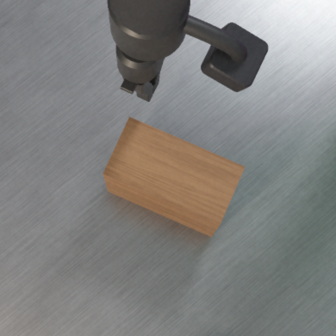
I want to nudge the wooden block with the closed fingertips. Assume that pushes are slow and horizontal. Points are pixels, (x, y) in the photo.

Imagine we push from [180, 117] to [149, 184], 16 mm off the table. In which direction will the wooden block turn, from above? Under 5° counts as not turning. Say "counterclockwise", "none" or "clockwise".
counterclockwise
